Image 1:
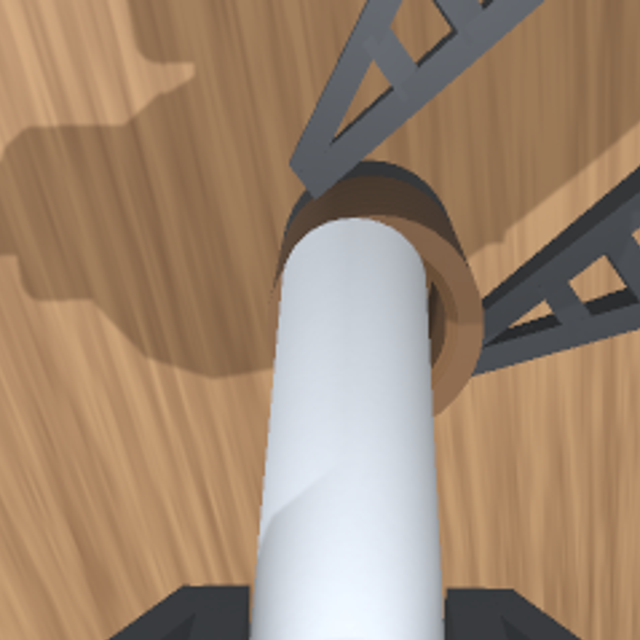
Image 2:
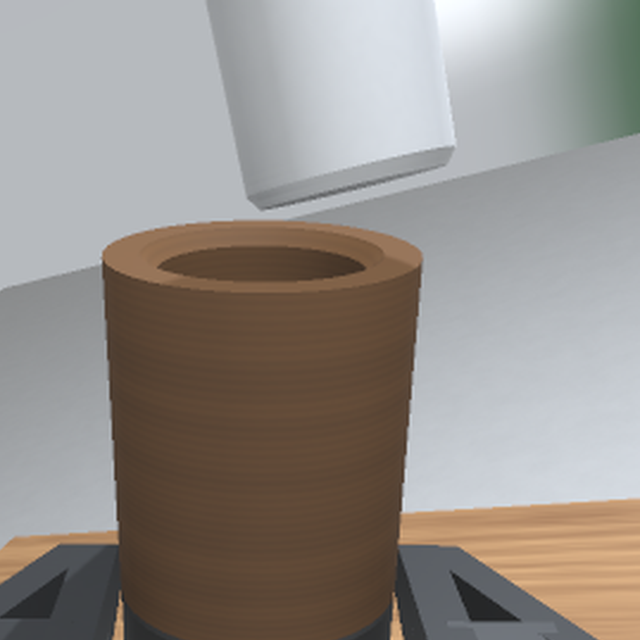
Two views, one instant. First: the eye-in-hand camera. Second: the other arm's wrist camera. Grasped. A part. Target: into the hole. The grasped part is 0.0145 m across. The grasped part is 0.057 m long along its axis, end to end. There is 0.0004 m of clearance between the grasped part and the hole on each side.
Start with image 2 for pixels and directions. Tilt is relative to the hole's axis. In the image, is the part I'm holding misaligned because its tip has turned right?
Yes

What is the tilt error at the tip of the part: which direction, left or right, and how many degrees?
Right, 14°

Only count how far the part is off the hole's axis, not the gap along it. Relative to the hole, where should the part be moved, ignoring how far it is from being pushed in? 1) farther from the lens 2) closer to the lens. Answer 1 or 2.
1

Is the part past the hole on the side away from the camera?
No

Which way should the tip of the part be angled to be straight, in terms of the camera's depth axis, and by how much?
Away from the camera, 11°

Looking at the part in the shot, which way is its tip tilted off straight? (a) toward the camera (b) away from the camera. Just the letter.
a
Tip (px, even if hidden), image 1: (354, 281)
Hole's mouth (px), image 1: (375, 330)
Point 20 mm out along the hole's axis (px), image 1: (380, 385)
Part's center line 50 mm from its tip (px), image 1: (347, 635)
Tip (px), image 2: (352, 188)
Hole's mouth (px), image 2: (261, 252)
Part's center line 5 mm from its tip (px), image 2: (338, 109)
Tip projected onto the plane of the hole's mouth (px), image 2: (348, 258)
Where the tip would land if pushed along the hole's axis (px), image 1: (353, 271)

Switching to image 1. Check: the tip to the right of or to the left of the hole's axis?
Left
